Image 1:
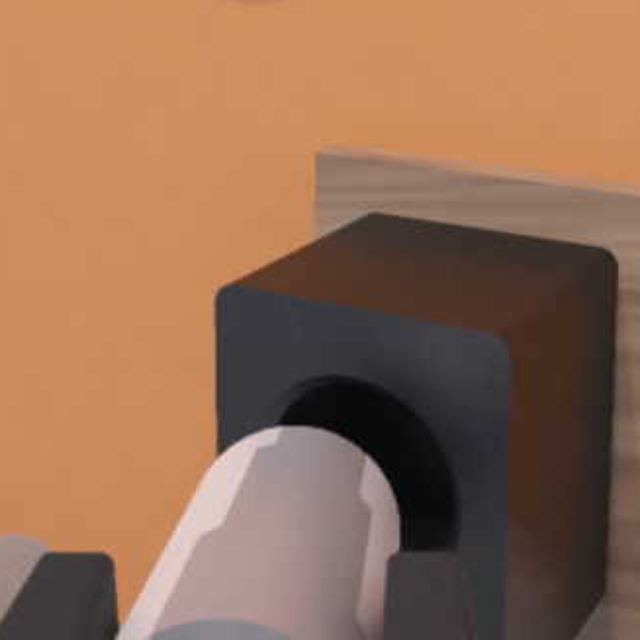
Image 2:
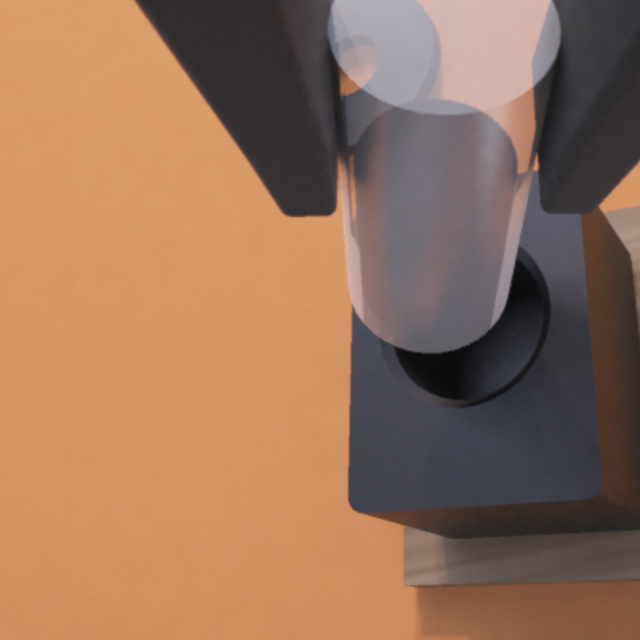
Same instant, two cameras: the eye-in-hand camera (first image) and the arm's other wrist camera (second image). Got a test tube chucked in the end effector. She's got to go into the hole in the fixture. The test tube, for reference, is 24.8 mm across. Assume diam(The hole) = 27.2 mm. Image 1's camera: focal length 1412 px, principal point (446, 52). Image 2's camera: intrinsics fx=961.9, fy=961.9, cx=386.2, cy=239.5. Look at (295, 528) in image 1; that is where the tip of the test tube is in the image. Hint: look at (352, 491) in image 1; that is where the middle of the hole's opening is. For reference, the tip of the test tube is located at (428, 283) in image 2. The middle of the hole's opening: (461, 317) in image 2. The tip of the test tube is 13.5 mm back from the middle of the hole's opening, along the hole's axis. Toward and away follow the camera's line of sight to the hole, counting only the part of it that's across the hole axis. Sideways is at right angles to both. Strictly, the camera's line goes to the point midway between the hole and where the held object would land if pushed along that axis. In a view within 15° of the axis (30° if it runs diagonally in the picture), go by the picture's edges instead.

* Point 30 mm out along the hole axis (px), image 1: (215, 606)
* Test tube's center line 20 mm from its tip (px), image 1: (274, 595)
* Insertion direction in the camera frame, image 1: [0.44, -0.14, 0.89]
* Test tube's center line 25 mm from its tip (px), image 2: (433, 190)
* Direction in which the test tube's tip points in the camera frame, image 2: [0.01, 0.54, 0.84]
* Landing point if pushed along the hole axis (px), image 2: (460, 309)
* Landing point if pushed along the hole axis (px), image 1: (351, 481)

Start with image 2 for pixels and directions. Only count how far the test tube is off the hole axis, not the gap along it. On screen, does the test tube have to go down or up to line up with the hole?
Down

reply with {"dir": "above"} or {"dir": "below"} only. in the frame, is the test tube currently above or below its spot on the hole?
{"dir": "above"}

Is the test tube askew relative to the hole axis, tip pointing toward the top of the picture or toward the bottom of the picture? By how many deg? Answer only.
Down, 8.5°

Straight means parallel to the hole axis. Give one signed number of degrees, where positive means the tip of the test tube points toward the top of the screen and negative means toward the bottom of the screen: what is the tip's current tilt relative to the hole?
-8.5

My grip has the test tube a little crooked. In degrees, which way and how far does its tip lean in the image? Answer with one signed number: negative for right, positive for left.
25.4°

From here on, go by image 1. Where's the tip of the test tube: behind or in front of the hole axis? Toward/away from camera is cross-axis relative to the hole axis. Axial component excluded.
In front

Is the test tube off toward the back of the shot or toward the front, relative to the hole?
Toward the front

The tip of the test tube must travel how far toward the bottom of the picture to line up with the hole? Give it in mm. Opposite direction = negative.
1.0

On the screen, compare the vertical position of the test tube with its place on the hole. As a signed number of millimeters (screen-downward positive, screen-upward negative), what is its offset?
-1.0 mm
